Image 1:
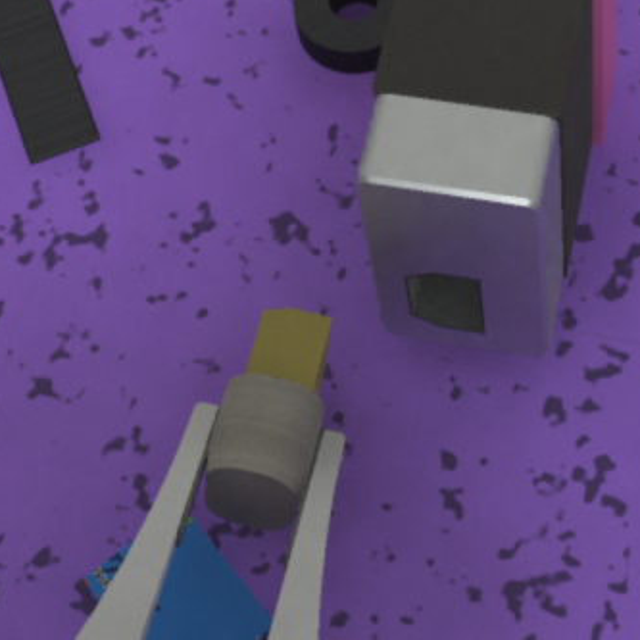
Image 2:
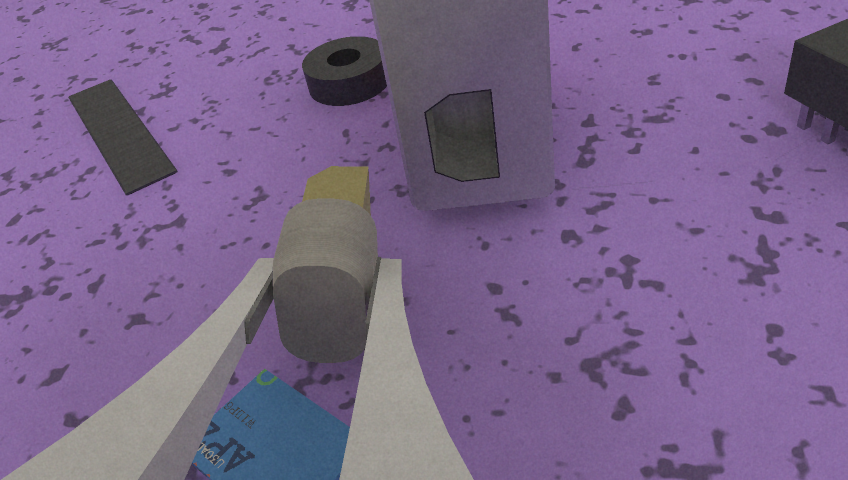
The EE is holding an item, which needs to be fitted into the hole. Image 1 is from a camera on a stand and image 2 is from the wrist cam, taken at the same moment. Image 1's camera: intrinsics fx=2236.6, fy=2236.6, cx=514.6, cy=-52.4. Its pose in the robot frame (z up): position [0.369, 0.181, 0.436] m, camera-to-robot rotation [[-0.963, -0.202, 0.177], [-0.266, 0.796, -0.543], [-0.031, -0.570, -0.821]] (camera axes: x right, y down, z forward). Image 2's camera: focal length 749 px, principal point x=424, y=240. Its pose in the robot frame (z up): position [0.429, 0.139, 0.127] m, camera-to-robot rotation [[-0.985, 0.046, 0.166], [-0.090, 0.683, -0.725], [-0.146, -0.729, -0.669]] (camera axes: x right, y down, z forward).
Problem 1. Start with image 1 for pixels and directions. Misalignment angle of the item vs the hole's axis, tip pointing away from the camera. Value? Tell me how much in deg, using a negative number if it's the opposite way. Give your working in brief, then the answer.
If it were straight, the item would be seen about 67° from end-on
It's seen about 63° from end-on
Its tail end leans 67 - 63 = 4° nearer to the camera, so its tip points further from the camera
Answer: 4
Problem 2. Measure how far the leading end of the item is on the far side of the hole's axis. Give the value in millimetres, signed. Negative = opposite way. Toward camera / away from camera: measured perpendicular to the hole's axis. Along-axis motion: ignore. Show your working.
Image 1: tip at x=295, y=335, hole at x=445, y=301
Image 2: tip at x=340, y=207, hole at x=462, y=139
Let g be the gap along the axis, d the offset away from image 1's camera, and s the offset to the right in image 1
s ≈ -27.8 mm
In image 1 it looks 13.1 mm out along the axis: 0.91 g + 0.42 d + 0.01 s = 13.1
In image 2 it looks 13.8 mm out along the axis: 0.57 g + 0.81 d + 0.1 s = 13.8
Solving: g = 7.8 mm, d = 15.0 mm
Answer: 15.0
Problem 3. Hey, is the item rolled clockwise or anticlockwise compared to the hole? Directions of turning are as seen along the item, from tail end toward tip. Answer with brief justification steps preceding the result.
Across its tip, its midline runs from x=262, y=327 to x=329, y=343
Matched to the hole, that would run from x=262, y=330 to x=328, y=340
So it's rolled about 9° clockwise
Answer: clockwise
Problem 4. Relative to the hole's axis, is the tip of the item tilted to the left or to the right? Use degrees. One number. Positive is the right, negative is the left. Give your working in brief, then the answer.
Tip at x=295, y=335
30 mm back along its center line: x=257, y=469
If it were straight, that would be at x=259, y=474
The difference has a component of 2.9 px to the left
At about 5.11 px/mm, that's 2.9 / 5.11 = 0.6 mm
Its tail end leans asin(0.6 / 30) = 1° that way, so its tip points to the right
Answer: 1
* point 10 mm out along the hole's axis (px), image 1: x=435, y=347
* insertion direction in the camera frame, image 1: [0.18, -0.81, 0.56]
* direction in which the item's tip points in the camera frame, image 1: [0.19, -0.77, 0.61]
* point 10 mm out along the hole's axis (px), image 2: x=464, y=165
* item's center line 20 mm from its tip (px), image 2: x=330, y=262
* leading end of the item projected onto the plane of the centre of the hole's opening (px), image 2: x=343, y=185
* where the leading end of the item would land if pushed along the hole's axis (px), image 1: x=304, y=299
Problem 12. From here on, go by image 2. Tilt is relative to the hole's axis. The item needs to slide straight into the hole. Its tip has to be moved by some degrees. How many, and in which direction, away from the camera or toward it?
4 degrees, toward the camera.
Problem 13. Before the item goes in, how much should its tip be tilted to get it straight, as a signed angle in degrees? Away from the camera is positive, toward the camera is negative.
-4°
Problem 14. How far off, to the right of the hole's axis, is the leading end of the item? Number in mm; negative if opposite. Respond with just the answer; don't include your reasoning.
-27.6
